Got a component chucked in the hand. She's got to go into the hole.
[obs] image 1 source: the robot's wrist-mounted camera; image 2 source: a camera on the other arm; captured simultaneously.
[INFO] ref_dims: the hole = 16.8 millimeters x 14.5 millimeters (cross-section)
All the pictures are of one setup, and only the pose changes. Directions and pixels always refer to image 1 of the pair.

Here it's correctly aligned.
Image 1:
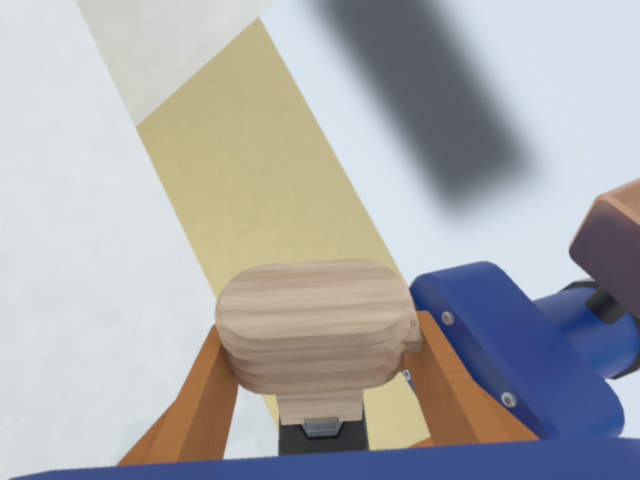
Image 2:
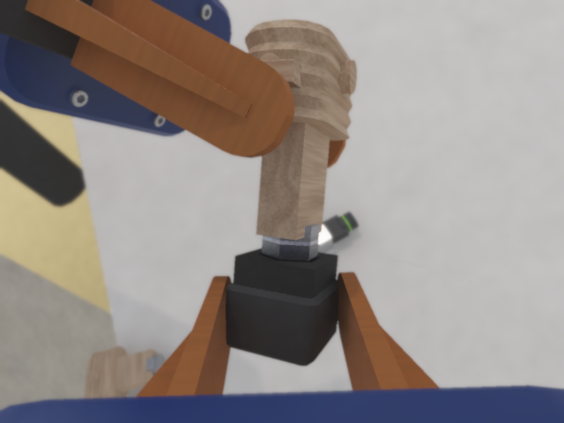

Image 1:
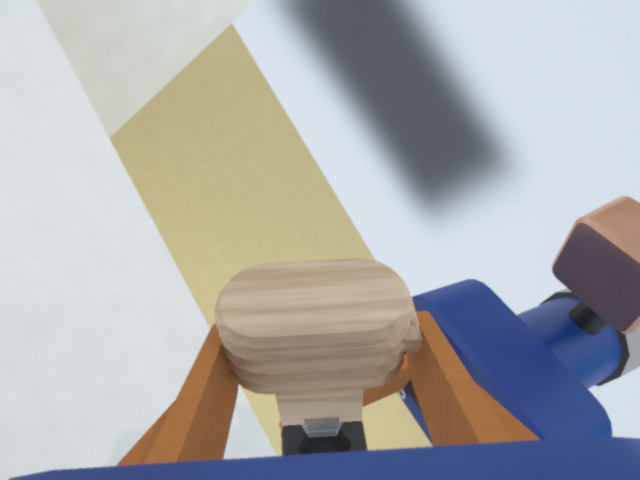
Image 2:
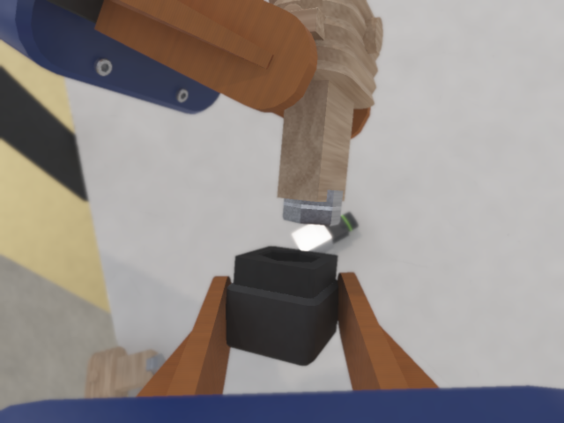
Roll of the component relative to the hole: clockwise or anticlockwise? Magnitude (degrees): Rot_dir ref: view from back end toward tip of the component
3.4 degrees clockwise
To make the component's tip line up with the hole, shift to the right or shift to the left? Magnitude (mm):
0.2 mm right
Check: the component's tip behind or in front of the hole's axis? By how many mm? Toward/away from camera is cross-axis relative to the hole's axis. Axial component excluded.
5.4 mm behind
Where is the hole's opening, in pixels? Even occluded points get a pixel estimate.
[324, 446]
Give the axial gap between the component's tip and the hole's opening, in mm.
10.0
